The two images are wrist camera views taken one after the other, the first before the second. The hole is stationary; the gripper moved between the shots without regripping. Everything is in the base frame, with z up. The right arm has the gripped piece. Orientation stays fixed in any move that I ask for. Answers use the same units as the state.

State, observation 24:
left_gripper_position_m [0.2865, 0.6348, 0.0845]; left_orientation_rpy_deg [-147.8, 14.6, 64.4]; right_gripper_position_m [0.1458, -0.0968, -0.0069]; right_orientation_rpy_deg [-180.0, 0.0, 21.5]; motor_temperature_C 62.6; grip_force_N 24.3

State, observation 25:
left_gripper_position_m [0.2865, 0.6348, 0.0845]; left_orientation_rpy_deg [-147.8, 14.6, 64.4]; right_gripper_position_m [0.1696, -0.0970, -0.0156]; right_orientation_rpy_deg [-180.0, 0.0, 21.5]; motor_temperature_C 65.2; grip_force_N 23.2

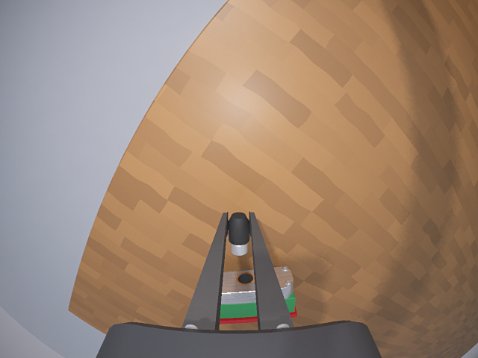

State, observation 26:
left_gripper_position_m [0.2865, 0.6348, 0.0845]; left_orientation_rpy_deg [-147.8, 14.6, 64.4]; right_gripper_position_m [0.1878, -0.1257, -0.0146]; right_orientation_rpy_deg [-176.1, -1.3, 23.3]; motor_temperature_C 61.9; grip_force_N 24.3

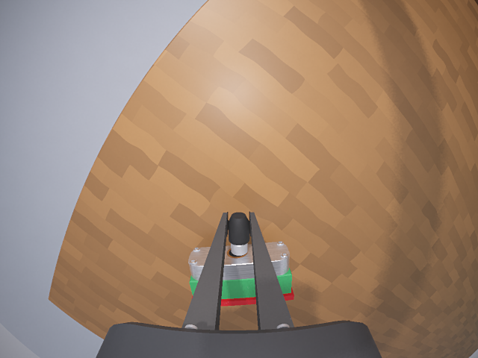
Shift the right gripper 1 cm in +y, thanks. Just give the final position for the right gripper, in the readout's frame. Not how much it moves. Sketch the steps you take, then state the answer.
Now at [0.1878, -0.1257, -0.0146]
Move by [0.0000, 0.0100, 0.0000]
x: 0.1878 + 0.0000 = 0.1878
y: -0.1257 + 0.0100 = -0.1157
z: -0.0146 + 0.0000 = -0.0146
Answer: [0.1878, -0.1157, -0.0146]
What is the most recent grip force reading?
24.3 N
